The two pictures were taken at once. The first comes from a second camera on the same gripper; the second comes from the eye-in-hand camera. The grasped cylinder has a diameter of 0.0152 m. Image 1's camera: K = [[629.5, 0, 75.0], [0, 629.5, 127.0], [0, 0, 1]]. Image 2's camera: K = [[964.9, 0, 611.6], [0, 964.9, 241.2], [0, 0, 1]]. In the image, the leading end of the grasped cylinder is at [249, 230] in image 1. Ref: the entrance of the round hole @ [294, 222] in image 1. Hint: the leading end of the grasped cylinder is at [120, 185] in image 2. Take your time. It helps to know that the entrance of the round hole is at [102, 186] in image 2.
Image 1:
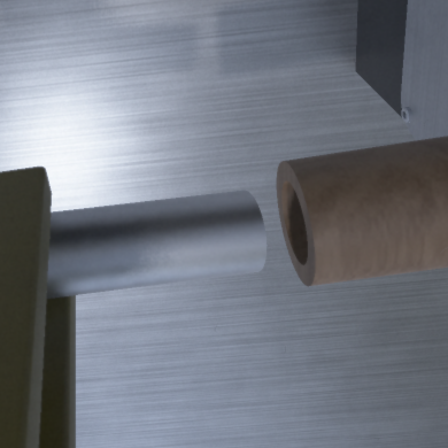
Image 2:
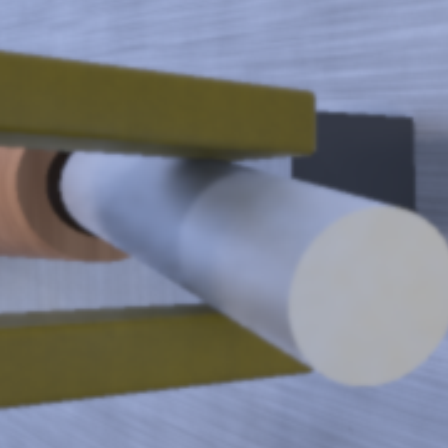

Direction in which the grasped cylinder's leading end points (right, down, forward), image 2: [-0.65, -0.16, 0.75]
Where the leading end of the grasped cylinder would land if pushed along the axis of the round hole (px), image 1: [295, 224]

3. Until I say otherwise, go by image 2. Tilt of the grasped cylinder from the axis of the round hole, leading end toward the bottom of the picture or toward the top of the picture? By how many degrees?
Up, 8°

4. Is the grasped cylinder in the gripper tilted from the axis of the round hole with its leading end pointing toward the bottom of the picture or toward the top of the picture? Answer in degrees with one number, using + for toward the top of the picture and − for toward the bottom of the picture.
8
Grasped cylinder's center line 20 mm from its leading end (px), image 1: [145, 243]
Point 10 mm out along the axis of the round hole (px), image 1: [240, 230]
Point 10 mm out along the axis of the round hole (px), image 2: [129, 184]

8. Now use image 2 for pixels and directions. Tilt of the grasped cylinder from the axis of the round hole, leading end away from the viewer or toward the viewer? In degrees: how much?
Away, 8°

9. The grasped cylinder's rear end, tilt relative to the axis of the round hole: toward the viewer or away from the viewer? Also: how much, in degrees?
Toward, 8°

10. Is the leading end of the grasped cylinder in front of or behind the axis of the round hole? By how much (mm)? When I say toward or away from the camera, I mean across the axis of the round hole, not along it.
In front, 0.7 mm
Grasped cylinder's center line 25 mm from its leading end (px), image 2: [172, 208]
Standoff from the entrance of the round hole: 8.4 mm
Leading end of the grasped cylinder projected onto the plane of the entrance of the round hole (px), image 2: [97, 187]

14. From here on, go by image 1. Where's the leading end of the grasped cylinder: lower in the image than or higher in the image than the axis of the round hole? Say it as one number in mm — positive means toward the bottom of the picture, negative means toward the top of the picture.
0.3
